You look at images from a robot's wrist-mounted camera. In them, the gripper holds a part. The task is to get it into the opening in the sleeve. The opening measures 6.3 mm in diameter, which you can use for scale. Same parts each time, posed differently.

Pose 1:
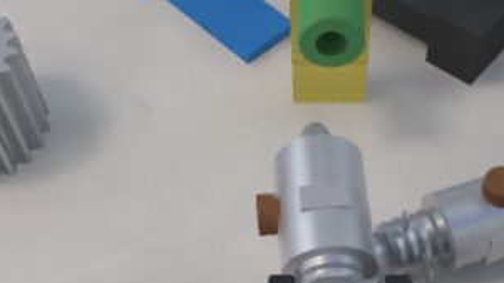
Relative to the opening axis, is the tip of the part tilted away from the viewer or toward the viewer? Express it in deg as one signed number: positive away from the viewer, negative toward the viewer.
-1

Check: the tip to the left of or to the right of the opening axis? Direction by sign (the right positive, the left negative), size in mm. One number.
-3.3

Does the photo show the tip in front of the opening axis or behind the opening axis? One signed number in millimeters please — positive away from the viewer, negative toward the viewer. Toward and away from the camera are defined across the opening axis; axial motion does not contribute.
-0.1
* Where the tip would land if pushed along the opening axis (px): (314, 43)

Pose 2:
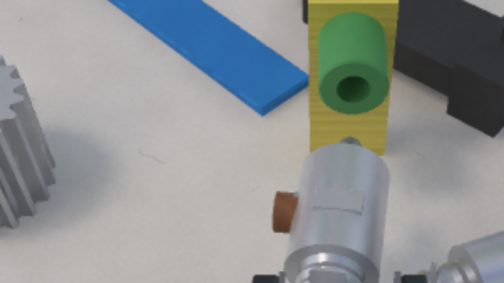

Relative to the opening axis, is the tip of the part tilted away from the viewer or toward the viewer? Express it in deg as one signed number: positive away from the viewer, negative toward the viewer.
0

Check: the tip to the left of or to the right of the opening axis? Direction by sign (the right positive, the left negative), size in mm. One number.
-0.9

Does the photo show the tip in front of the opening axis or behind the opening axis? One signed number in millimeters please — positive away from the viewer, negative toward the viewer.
5.7
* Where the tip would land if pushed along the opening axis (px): (349, 113)

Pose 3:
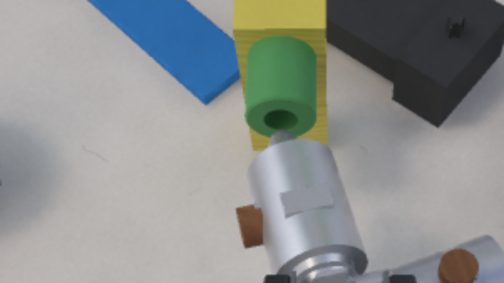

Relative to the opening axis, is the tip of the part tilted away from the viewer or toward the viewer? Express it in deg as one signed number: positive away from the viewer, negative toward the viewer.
8

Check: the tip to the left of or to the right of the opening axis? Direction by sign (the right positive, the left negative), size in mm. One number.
0.1

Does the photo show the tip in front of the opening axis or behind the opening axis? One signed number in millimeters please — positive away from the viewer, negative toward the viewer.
-0.1
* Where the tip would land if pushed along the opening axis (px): (281, 119)

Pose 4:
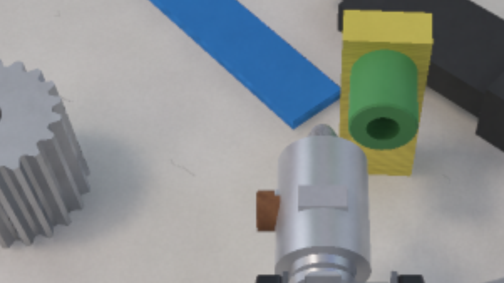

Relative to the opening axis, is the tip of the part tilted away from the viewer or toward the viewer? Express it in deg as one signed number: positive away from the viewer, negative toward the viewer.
0

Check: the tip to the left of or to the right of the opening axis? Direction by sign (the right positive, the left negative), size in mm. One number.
-11.0

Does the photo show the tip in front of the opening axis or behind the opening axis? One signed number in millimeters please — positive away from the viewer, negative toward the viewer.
-3.6
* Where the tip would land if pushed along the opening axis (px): (323, 113)
